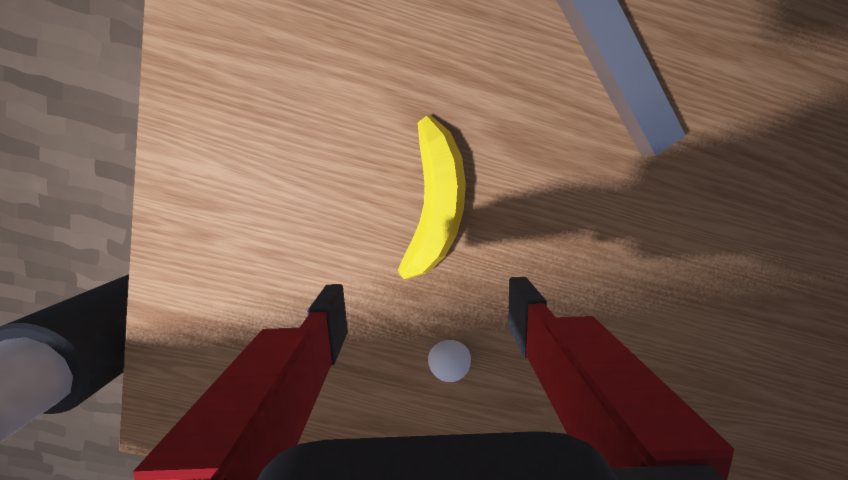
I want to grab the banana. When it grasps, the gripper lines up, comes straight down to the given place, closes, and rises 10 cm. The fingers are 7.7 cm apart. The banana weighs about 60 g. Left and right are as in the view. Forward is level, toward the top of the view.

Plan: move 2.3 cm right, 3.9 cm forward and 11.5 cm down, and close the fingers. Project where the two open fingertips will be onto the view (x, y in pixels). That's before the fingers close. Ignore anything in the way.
(404, 196) and (502, 192)

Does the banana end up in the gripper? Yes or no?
Yes

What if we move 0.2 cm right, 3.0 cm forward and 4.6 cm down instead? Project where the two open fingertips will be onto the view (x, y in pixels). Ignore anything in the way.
(363, 225) and (494, 220)

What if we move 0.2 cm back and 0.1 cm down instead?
(346, 312) and (507, 306)

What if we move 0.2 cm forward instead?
(345, 304) and (508, 298)

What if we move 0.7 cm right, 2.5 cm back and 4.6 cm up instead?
(341, 431) and (556, 422)
